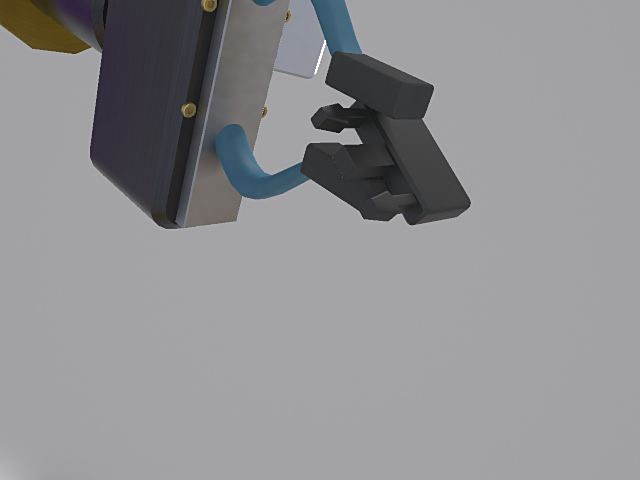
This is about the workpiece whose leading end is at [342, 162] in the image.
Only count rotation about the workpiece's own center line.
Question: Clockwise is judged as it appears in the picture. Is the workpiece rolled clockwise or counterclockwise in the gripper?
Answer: Clockwise
